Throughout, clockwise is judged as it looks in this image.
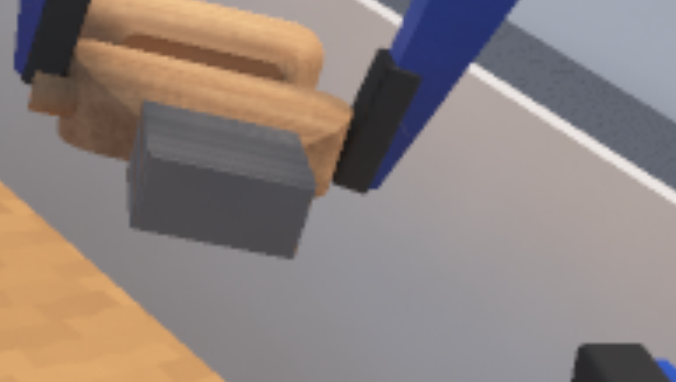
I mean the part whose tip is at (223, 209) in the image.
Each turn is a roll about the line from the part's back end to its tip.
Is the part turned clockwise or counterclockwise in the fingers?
counterclockwise
